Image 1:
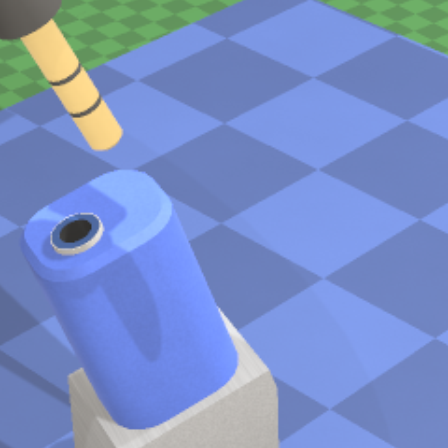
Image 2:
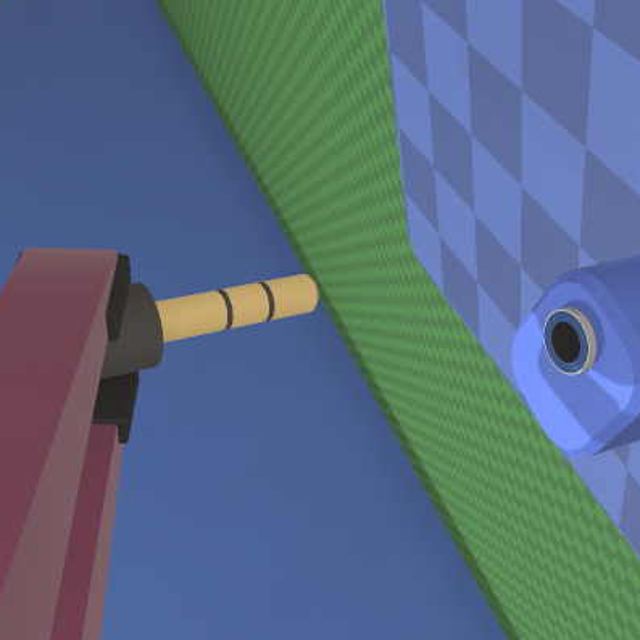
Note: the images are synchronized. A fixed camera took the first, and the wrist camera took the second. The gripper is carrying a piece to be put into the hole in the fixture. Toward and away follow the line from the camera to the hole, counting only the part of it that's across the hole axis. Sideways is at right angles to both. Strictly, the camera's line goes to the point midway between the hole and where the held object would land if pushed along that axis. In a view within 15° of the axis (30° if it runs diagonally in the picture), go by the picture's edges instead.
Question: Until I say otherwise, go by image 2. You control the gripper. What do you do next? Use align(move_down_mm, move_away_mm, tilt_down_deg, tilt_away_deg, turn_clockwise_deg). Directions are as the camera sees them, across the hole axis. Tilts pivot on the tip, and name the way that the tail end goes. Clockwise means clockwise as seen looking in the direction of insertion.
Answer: align(17.2, -19.8, 0, 7, 0)
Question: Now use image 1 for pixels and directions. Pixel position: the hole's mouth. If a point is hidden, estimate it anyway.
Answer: [75, 231]
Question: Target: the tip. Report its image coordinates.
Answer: [108, 141]
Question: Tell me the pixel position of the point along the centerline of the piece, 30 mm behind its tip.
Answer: [27, 14]
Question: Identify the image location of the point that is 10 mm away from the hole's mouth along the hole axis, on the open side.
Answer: [57, 194]
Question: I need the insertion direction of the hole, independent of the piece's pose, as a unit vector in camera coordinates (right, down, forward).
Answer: [0.25, 0.72, 0.64]
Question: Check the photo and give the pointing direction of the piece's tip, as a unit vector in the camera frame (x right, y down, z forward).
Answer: [0.37, 0.69, 0.62]
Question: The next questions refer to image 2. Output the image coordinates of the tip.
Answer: [311, 291]
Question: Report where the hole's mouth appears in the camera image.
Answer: [565, 342]
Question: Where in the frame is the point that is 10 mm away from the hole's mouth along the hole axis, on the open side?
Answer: [513, 355]
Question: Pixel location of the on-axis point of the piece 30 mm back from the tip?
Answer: [145, 325]
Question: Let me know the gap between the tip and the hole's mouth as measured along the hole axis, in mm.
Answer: 32.1 mm
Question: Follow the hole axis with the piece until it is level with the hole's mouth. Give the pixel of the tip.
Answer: [472, 258]
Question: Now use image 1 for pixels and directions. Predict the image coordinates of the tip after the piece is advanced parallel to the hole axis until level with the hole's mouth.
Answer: [166, 269]
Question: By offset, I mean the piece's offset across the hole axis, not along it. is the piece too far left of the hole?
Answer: no
